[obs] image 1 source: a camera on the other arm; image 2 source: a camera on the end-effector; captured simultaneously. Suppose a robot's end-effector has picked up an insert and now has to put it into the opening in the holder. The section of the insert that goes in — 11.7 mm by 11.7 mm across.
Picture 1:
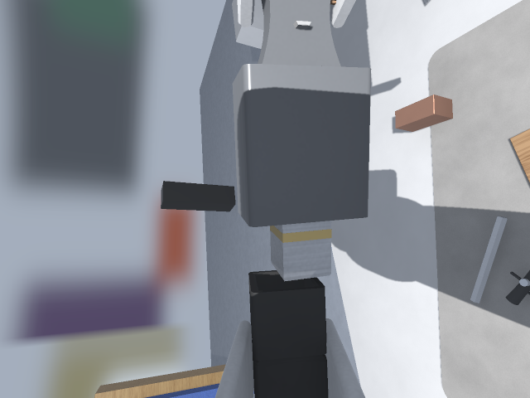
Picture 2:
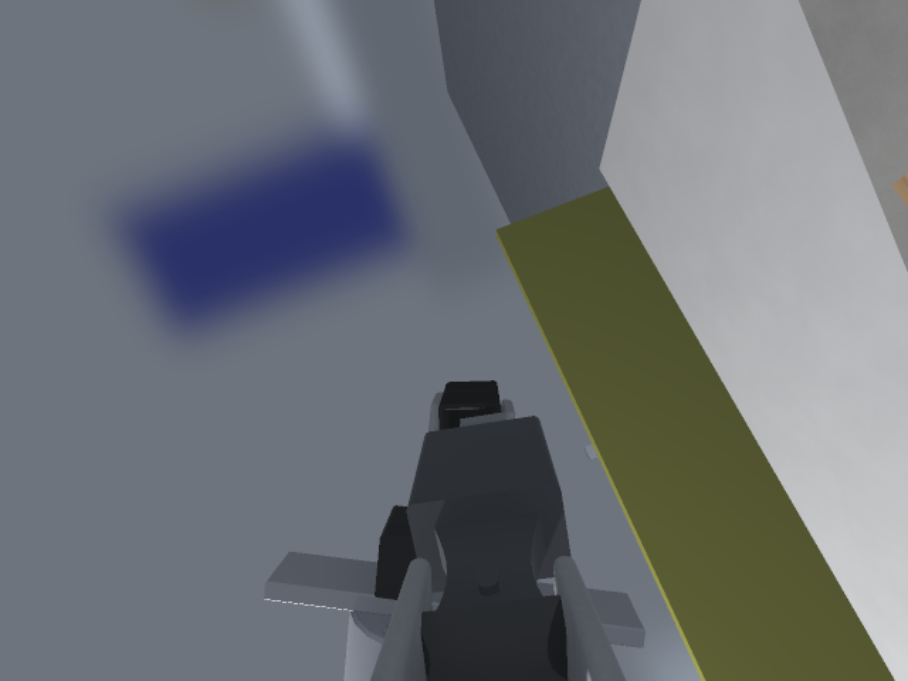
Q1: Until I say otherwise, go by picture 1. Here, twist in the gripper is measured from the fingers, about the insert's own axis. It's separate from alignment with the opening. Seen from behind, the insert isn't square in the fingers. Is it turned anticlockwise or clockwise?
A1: anticlockwise

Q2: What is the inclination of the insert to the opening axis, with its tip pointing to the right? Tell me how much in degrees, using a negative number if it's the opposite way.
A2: -1

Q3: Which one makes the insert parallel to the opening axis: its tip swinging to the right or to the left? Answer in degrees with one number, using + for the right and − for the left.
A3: +1

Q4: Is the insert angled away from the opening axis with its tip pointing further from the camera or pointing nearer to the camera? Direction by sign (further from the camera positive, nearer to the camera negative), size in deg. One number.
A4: +7

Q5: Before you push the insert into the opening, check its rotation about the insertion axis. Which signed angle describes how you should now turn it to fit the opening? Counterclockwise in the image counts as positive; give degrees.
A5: -7°

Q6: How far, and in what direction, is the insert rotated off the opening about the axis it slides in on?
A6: 7 degrees counterclockwise

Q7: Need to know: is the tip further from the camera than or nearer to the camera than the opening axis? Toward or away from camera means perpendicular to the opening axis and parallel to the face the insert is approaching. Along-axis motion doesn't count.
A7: Further

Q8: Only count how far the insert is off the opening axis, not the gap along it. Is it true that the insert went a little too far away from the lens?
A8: Yes
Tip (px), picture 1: (299, 269)
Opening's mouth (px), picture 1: (283, 279)
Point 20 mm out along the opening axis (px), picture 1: (280, 198)
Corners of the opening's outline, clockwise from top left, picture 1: (255, 273), (303, 270), (316, 285), (258, 289)
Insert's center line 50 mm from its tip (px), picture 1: (296, 58)
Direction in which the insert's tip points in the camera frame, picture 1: [0.03, 0.99, 0.15]
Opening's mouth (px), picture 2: (470, 433)
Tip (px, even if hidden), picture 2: (486, 435)
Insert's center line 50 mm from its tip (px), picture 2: (490, 555)
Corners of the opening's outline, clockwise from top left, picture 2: (444, 410), (494, 409), (496, 457), (447, 458)
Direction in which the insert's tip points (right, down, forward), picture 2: [0.04, -0.23, 0.97]
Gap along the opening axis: 2.0 mm
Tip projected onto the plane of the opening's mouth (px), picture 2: (486, 432)
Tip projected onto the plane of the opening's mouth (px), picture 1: (299, 277)

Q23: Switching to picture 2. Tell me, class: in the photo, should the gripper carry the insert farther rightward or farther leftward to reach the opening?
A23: It should carry it farther leftward.

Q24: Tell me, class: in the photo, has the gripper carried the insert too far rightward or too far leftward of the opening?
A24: It has carried it too far rightward.

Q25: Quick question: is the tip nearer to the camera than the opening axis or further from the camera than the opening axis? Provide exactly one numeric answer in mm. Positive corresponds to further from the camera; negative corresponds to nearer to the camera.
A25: -0.4
